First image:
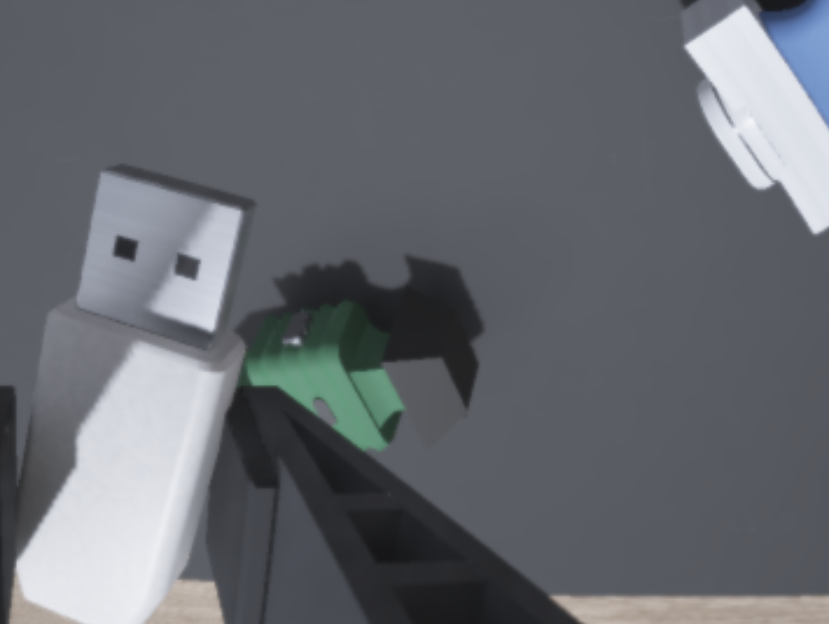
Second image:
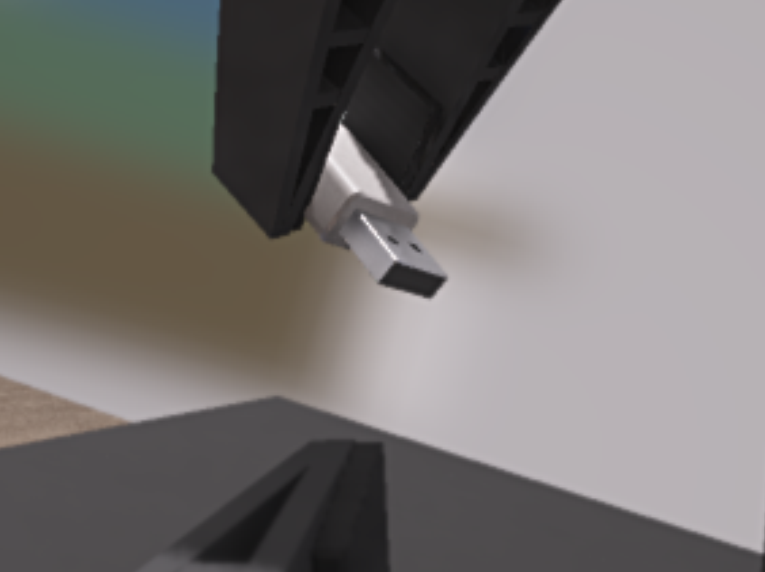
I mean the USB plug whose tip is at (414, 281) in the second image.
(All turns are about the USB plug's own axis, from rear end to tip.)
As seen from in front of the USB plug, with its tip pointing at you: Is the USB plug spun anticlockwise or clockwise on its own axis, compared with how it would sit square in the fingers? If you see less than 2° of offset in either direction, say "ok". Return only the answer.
Clockwise
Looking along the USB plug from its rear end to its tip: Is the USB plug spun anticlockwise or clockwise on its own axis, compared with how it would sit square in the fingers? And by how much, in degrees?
24° anticlockwise
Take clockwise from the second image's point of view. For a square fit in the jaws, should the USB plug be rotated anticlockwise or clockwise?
Anticlockwise
